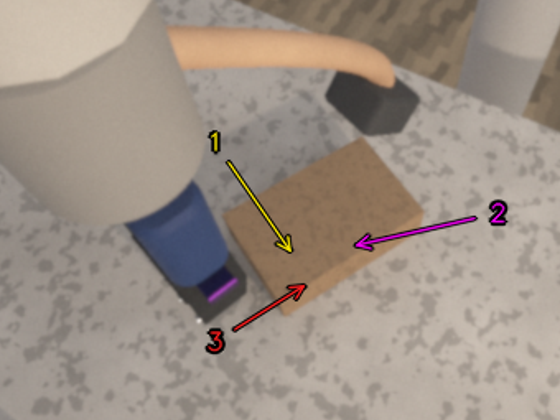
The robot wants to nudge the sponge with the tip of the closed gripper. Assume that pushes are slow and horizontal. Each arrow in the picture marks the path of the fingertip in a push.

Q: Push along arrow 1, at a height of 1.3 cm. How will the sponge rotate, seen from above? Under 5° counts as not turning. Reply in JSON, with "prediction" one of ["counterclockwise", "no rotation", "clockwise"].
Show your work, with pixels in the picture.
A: The push goes from [228, 162] to [290, 250].
In the picture, it goes mostly down.
The center of mass is at [324, 223].
The push's line passes left of the center of mass.
Pushing down, left of the center of mass, turns it counterclockwise.
Answer: {"prediction": "counterclockwise"}
